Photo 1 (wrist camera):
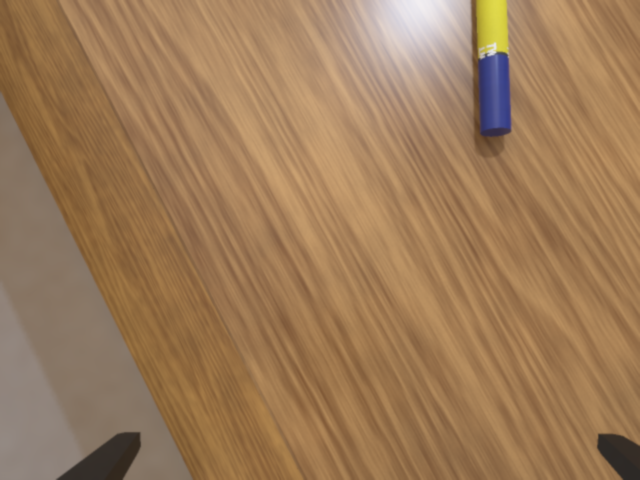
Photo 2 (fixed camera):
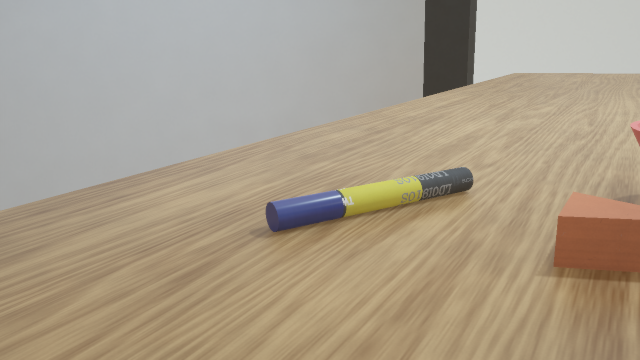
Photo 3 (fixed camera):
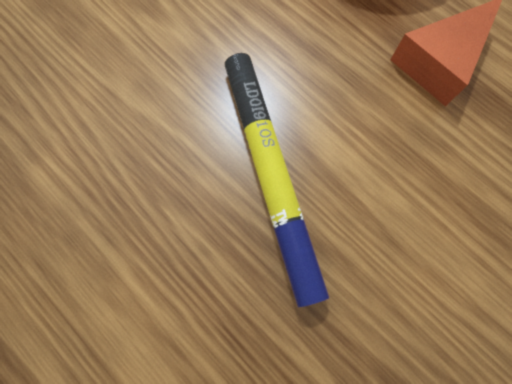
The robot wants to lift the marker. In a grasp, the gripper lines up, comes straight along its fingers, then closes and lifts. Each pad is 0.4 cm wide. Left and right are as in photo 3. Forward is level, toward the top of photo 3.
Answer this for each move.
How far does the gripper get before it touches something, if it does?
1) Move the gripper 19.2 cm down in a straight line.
About 17.4 cm
